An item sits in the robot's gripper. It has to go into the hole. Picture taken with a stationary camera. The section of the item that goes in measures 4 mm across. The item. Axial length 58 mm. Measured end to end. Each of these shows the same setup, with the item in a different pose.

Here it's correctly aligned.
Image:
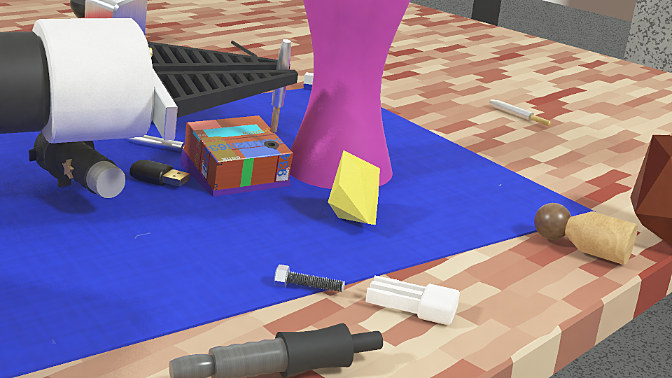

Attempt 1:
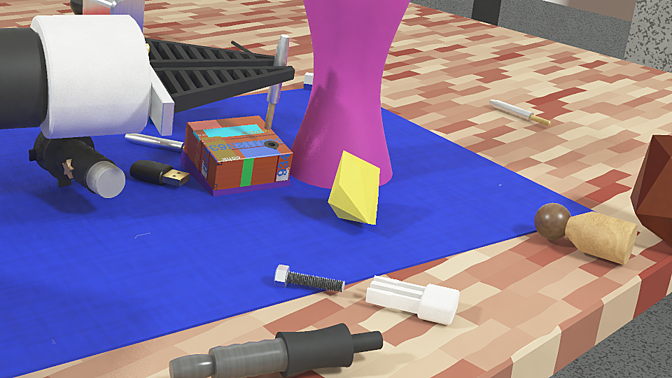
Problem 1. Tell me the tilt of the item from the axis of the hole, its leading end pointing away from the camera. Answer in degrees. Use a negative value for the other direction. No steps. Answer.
-4
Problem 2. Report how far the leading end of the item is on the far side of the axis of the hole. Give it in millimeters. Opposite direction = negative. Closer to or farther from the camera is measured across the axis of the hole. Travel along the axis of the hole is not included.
1
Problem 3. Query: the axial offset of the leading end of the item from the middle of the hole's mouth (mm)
10 mm

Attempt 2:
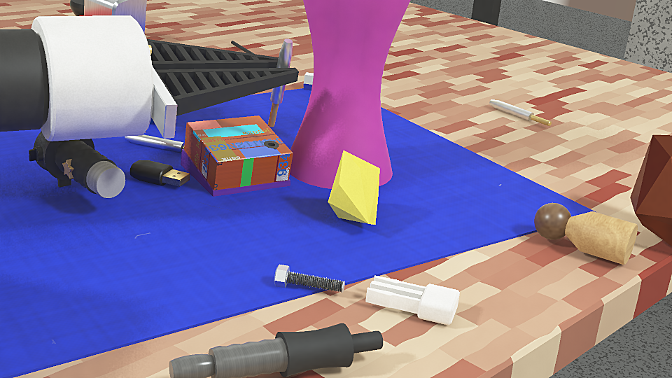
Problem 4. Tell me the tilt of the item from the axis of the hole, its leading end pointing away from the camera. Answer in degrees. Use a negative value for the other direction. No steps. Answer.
7
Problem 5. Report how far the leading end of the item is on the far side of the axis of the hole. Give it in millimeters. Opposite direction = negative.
3
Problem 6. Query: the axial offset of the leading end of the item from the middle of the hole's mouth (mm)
11 mm

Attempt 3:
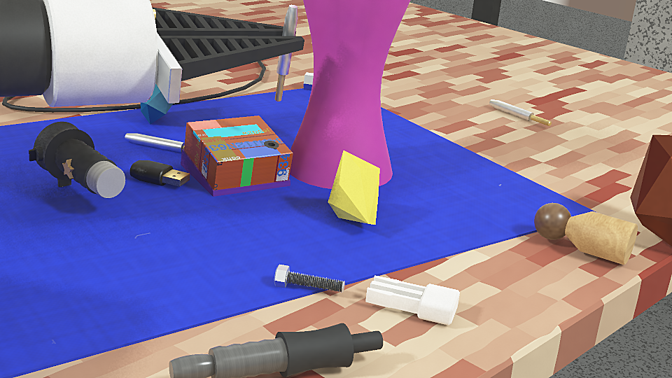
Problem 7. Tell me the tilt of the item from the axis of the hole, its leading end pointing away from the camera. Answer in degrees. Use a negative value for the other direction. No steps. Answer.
0
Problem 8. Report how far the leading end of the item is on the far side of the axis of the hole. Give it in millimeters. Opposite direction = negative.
0
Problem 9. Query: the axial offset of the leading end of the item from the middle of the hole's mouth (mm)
30 mm

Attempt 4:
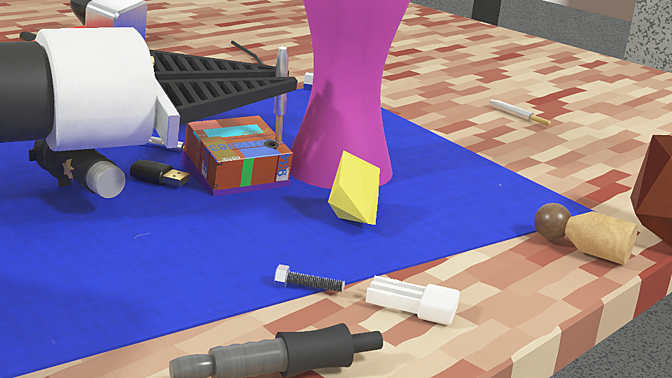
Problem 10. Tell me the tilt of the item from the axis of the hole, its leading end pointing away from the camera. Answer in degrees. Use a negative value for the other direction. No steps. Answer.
-4
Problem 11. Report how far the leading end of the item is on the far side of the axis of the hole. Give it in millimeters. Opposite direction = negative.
2
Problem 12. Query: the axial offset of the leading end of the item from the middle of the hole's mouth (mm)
2 mm

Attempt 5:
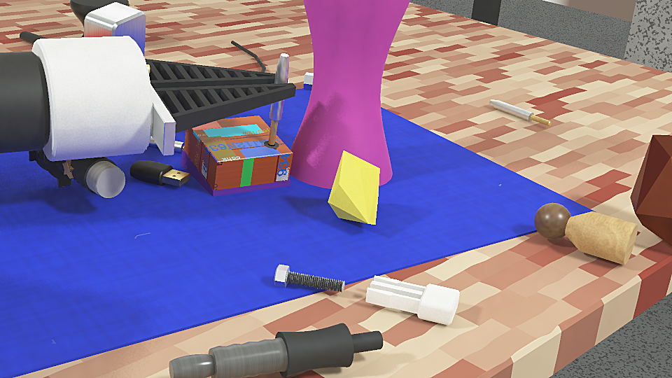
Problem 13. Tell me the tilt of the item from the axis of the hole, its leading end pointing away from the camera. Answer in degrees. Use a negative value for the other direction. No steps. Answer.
0
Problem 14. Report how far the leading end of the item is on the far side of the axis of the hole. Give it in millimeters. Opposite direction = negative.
0
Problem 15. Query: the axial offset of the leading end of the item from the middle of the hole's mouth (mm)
0 mm

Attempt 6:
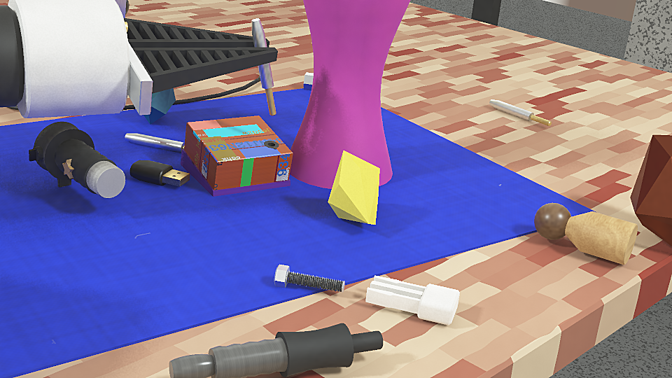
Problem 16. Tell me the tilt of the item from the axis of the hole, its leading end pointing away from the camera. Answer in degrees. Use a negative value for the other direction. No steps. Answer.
-3
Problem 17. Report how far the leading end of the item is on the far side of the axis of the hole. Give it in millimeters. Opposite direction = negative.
1
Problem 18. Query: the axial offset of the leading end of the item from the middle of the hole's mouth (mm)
20 mm

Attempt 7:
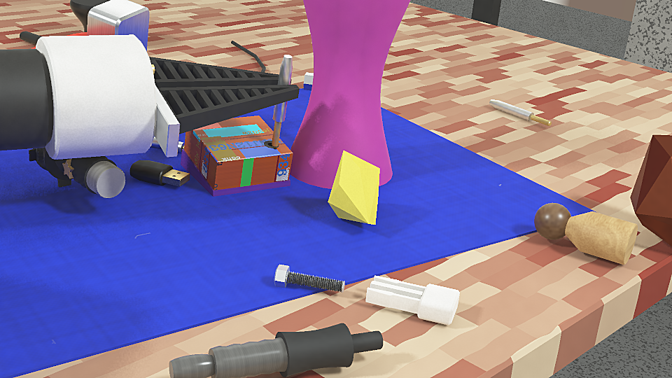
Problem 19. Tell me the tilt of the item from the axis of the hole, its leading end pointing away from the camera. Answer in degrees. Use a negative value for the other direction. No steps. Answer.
0
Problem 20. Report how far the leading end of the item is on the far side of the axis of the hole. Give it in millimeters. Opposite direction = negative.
-1
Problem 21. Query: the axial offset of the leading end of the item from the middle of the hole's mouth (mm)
0 mm
